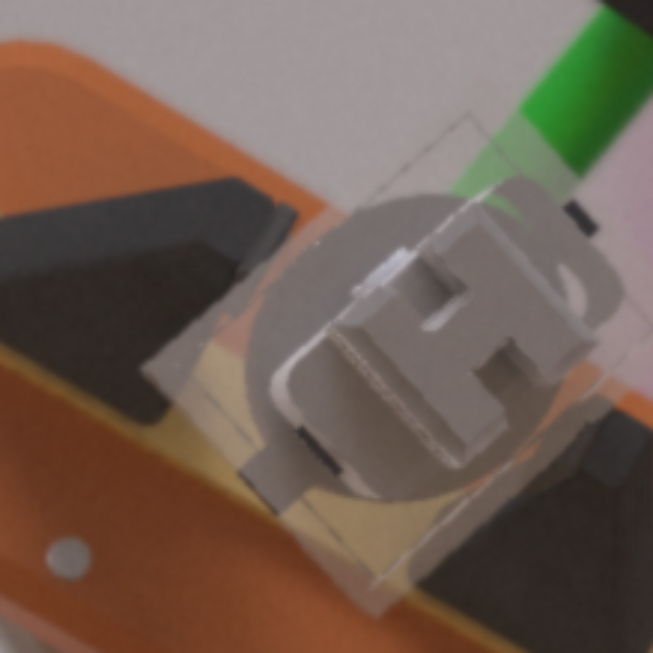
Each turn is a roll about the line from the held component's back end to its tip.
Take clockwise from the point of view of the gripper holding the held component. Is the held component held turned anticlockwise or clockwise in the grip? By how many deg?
Anticlockwise, 17 deg
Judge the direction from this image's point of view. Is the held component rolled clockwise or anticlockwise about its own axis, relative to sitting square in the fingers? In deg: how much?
Clockwise, 17 deg
